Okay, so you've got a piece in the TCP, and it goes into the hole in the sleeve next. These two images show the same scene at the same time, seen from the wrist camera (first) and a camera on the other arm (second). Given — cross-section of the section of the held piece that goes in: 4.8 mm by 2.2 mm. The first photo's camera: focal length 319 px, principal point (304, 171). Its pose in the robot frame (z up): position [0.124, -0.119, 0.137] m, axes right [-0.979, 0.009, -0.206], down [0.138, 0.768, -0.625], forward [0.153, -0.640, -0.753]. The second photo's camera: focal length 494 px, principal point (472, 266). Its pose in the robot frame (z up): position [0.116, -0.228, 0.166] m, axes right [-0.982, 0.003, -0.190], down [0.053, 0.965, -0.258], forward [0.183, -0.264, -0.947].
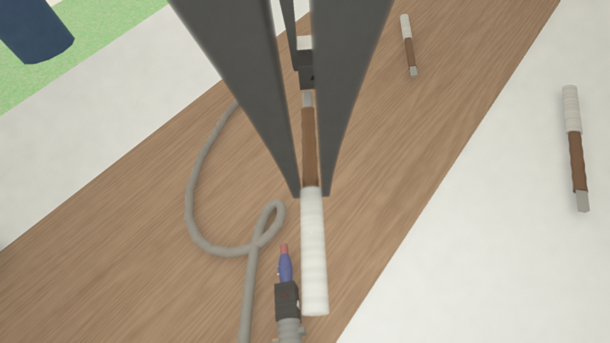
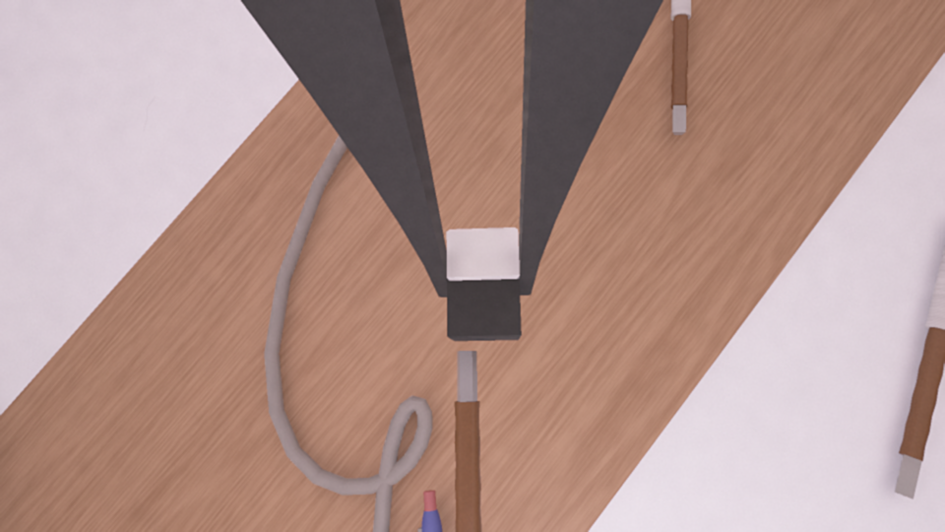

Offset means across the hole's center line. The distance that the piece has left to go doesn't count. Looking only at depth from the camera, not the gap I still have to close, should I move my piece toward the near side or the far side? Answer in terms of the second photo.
Toward the near side.

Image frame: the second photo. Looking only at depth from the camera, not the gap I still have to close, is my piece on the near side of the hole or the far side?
It's on the far side.

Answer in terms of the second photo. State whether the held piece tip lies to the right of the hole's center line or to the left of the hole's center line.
left

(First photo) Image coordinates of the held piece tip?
(307, 92)

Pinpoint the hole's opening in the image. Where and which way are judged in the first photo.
(316, 77)

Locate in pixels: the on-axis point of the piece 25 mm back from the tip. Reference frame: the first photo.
(308, 132)

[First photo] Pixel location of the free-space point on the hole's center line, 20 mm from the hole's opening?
(318, 108)

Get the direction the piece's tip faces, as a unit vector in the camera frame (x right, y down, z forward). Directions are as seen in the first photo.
[-0.02, -0.81, 0.59]

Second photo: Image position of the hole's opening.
(485, 339)

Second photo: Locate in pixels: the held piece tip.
(466, 350)

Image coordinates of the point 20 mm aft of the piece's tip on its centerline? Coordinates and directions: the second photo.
(467, 438)

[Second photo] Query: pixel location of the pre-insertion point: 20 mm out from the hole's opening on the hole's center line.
(487, 431)

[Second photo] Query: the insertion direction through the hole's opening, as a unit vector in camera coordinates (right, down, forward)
[-0.01, -0.98, 0.20]

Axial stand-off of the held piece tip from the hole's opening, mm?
2.3 mm

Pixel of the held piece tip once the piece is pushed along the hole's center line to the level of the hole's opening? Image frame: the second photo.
(466, 341)

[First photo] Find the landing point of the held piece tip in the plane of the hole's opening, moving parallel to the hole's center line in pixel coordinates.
(306, 89)

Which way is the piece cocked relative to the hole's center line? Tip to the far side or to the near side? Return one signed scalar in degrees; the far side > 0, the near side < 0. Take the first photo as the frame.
0
